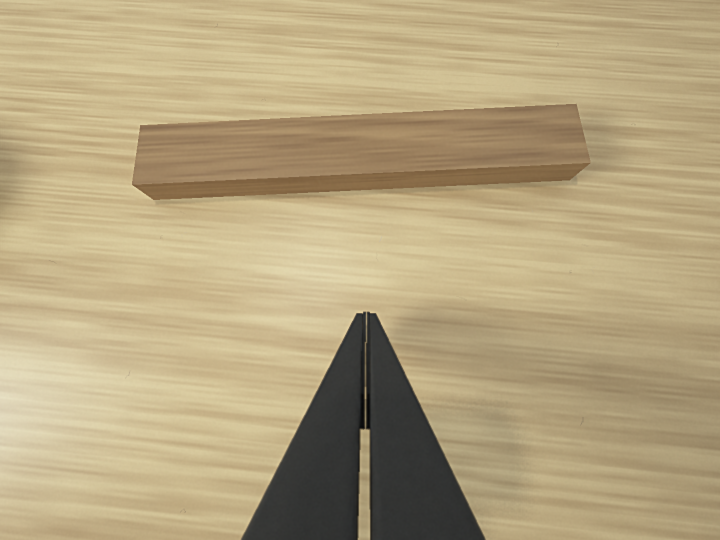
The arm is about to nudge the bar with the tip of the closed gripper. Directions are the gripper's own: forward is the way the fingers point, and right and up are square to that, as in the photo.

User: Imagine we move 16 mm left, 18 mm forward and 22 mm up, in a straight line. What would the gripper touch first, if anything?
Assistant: Nothing
